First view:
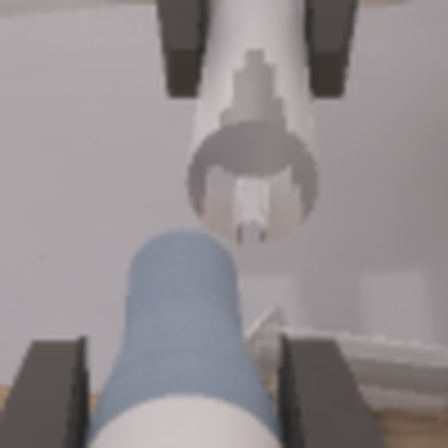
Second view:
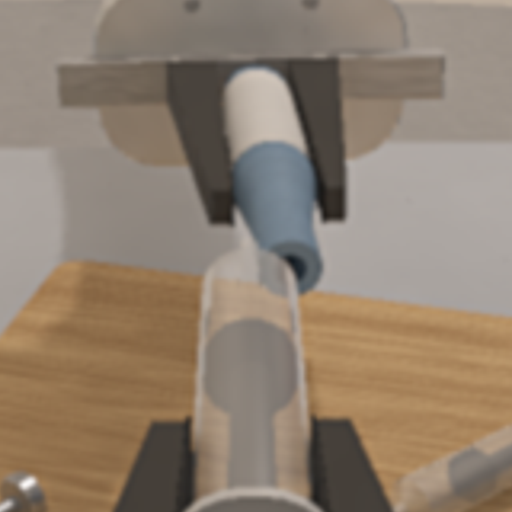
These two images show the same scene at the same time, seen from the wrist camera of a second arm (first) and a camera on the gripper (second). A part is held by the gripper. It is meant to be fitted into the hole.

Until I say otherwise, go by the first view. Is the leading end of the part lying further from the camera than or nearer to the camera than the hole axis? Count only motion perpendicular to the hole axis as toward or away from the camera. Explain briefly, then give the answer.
The first view: tip at [251, 234], hole at [182, 279]
The second view: tip at [249, 245], hole at [290, 269]
Let g be the gap along the axis, d the offset away from the first view's camera, and s the offset to the right in the first view
s ≈ 8.2 mm
In the first view it looks 5.1 mm out along the axis: 0.4 g - 0.91 d + 0.05 s = 5.1
In the second view it looks -6.0 mm out along the axis: 0.45 g + 0.87 d - 0.22 s = -6.0
Solving: g = 0.3 mm, d = -5.0 mm
Final answer: Nearer
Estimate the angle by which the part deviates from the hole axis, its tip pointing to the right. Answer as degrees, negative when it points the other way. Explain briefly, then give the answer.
Tip at [251, 234]
50 mm back along its center line: [254, 108]
If it were straight, that would be at [235, 103]
The difference has a component of 18.6 px to the right
At about 6.94 px/mm, that's 18.6 / 6.94 = 2.7 mm
Its rear end leans asin(2.7 / 50) = 3° that way, so its tip points to the left
Final answer: -3
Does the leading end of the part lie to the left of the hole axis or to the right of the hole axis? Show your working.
Tip at [251, 234], hole at [182, 279]
Gap along the axis ≈ 0.2 mm
Pushed straight in, it lands at [251, 234]
Its miss has a component of 71.3 px to the right
Scale that way ≈ 8.69 px/mm
Offset = 71.3 / 8.69 = 8.2 mm
Final answer: Right
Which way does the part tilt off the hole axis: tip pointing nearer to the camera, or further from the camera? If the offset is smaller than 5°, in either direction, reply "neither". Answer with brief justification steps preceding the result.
Tip at [251, 234]
50 mm back along its center line: [254, 108]
If it were straight, that would be at [235, 103]
The difference has a component of 6.7 px further from the camera
At about 6.61 px/mm, that's 6.7 / 6.61 = 1.0 mm
Its rear end leans asin(1.0 / 50) = 1° that way, so its tip points nearer to the camera
Final answer: neither
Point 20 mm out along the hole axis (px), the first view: [181, 215]
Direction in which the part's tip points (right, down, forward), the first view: [-0.03, 0.33, -0.94]
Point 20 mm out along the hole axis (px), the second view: [301, 319]
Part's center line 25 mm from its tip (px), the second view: [249, 310]
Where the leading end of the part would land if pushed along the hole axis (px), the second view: [249, 245]
